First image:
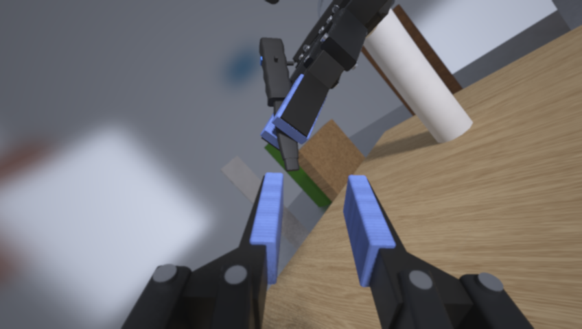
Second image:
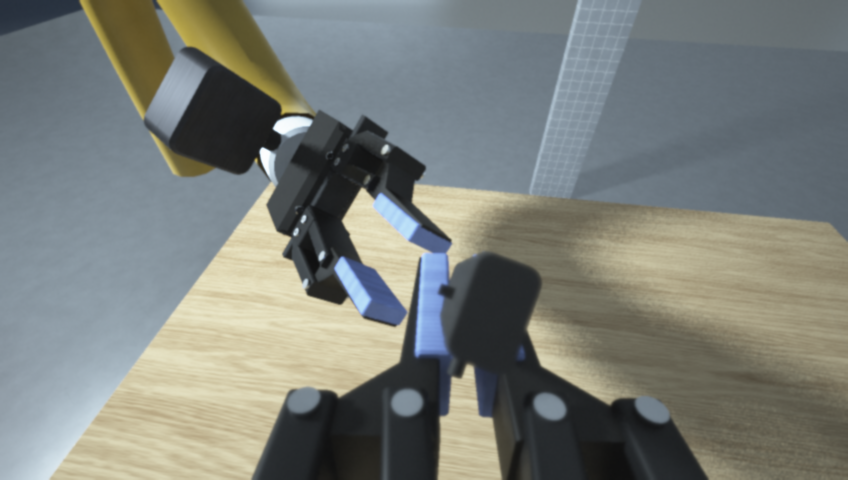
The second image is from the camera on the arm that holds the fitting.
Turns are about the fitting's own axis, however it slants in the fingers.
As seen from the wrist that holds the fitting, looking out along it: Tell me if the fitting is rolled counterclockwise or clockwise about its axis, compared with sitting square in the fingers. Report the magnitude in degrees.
18° clockwise
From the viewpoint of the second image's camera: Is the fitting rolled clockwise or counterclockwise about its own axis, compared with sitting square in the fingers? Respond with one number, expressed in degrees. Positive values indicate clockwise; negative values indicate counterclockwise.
18
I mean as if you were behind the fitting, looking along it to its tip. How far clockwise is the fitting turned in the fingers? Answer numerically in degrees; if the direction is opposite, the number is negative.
18
